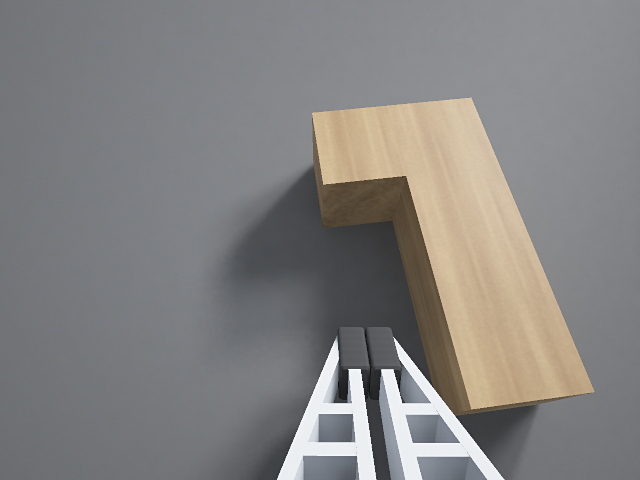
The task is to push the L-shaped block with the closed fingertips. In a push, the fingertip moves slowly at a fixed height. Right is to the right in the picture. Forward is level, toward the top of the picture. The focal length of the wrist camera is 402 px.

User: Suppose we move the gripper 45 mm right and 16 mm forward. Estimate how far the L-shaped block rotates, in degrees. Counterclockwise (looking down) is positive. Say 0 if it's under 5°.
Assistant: 42
